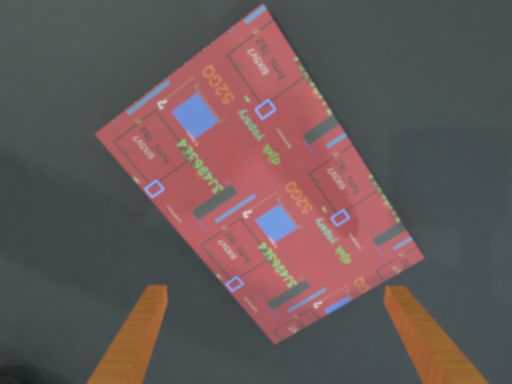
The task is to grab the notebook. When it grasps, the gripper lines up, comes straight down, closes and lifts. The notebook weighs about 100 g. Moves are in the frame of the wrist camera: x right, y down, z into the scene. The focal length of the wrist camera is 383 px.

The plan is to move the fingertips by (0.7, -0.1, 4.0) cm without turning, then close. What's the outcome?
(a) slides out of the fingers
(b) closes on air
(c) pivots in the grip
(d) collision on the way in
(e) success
d
